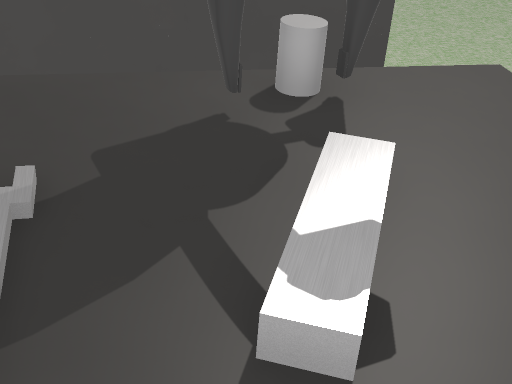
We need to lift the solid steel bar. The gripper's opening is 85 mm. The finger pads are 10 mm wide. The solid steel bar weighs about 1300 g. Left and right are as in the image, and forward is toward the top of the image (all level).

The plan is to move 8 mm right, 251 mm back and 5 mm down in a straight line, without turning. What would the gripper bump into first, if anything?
The solid steel bar
